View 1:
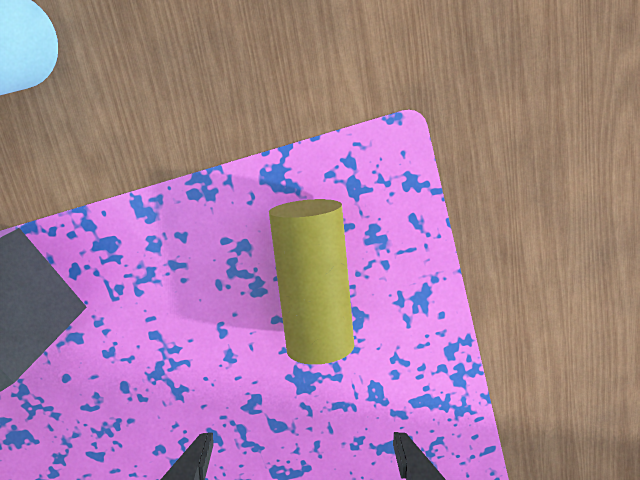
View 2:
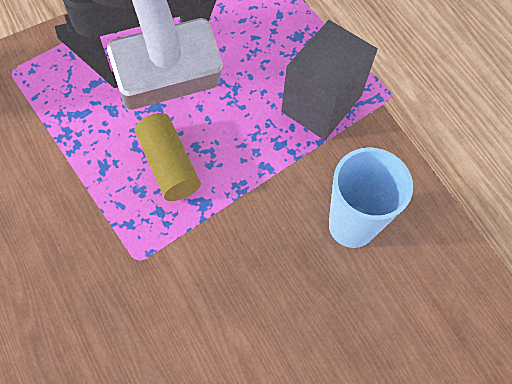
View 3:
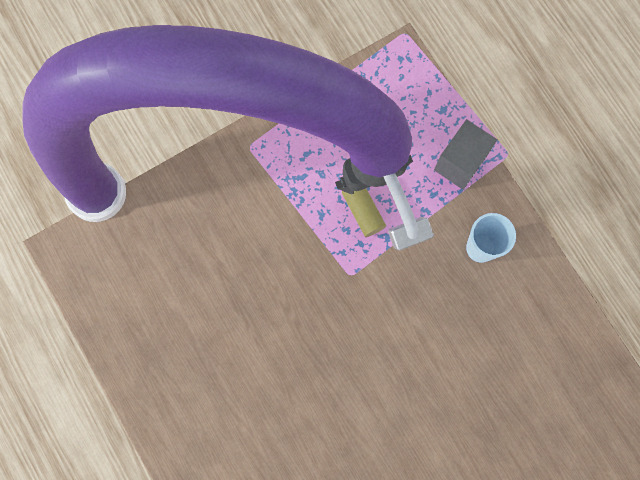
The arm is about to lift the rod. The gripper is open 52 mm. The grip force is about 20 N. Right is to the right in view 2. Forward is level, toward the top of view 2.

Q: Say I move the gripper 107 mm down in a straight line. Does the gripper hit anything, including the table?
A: No.
